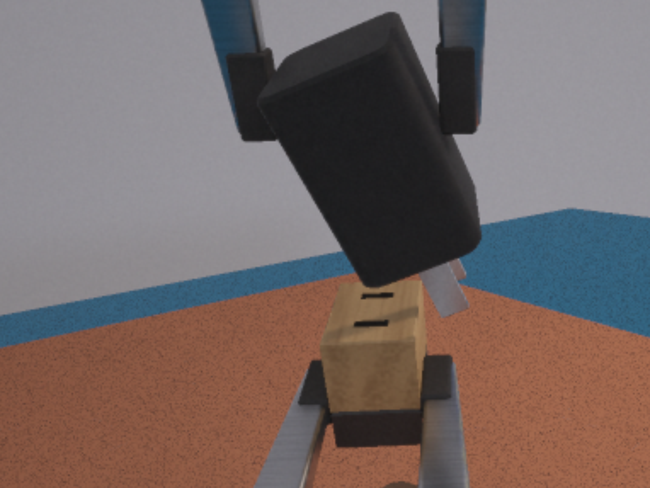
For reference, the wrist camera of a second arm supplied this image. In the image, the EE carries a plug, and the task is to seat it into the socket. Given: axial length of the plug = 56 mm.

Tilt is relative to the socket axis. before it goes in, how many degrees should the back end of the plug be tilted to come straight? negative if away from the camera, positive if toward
-3°
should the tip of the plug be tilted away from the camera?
no
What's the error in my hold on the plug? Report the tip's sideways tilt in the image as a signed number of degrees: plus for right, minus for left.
20°
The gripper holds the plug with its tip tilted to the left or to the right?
The tip is tilted to the right.
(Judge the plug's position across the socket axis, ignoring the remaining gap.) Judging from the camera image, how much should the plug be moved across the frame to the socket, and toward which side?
18 mm toward the left
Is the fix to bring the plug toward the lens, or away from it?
Away from the lens, 5 mm.
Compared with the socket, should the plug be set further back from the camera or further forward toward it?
Further back
